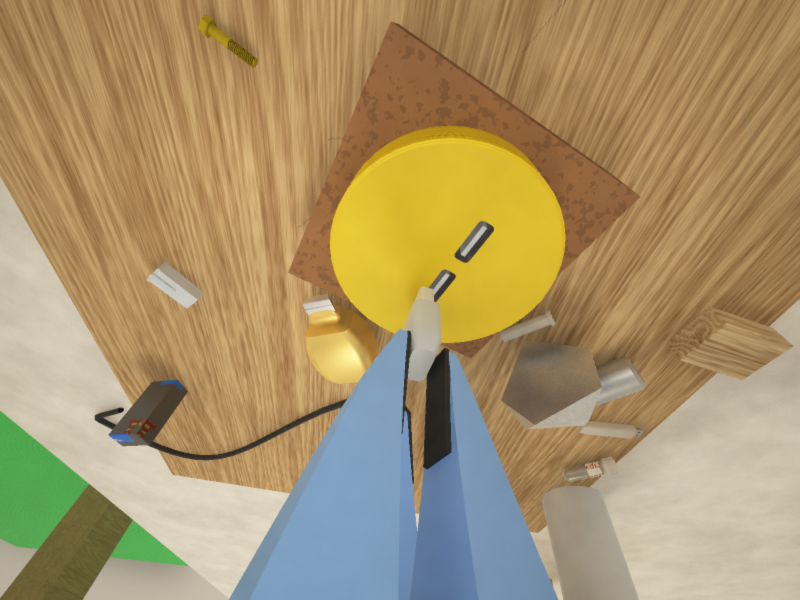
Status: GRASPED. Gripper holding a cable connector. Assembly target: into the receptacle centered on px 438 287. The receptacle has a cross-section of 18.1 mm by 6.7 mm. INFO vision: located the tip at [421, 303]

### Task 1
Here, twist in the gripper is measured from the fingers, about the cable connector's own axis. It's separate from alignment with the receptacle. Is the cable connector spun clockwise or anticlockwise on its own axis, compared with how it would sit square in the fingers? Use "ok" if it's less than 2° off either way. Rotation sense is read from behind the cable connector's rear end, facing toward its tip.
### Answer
Anticlockwise
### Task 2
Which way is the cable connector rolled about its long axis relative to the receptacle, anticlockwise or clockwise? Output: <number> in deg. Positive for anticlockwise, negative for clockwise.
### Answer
13
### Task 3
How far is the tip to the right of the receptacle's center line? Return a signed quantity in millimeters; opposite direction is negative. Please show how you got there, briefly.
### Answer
Tip at [421, 303], receptacle at [438, 287]
Gap along the axis ≈ 2.3 mm
Pushed straight in, it lands at [421, 300]
Its miss has a component of 16.6 px to the left
Scale that way ≈ 2.37 px/mm
Offset = 16.6 / 2.37 = 7.0 mm
=> -7.0
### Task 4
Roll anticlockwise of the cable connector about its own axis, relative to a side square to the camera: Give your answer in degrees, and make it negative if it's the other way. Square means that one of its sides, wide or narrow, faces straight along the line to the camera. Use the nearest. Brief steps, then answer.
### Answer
Across its tip, its midline runs from [414, 301] to [428, 305]
Square to the camera, that would run from [414, 303] to [428, 303]
So it's rolled about 16° clockwise
=> -16
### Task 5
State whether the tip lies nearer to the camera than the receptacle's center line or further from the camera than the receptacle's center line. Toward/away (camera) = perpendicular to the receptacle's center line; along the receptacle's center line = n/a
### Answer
Further
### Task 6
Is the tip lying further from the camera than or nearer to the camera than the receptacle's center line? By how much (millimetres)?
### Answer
Further, 7.1 mm
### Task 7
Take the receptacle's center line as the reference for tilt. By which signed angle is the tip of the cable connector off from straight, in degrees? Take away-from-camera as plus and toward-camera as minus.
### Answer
+2°
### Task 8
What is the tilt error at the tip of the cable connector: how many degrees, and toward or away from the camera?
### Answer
2° away from the camera
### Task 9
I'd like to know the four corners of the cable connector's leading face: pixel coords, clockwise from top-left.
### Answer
[420, 285], [434, 289], [421, 320], [408, 317]
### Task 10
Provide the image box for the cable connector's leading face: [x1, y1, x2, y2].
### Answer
[408, 285, 434, 320]
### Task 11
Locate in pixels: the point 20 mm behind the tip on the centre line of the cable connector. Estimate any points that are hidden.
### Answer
[420, 334]
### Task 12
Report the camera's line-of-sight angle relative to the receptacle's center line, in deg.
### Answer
36°
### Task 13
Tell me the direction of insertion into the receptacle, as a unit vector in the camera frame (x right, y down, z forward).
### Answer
[0.09, -0.61, 0.79]
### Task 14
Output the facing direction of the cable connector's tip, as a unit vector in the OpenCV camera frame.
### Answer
[0.07, -0.58, 0.81]
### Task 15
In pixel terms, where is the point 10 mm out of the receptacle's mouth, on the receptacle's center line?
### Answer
[438, 302]
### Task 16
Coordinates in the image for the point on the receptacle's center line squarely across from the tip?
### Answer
[438, 290]
